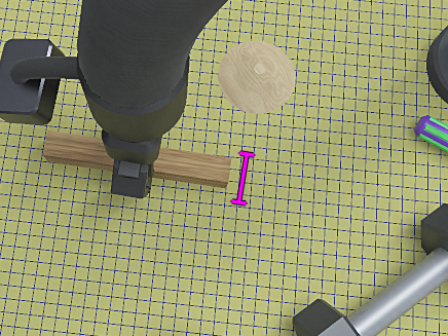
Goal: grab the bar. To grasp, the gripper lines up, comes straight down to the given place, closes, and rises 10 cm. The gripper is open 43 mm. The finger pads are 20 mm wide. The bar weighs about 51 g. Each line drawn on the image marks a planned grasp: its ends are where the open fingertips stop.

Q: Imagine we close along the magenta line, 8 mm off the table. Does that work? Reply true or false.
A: false
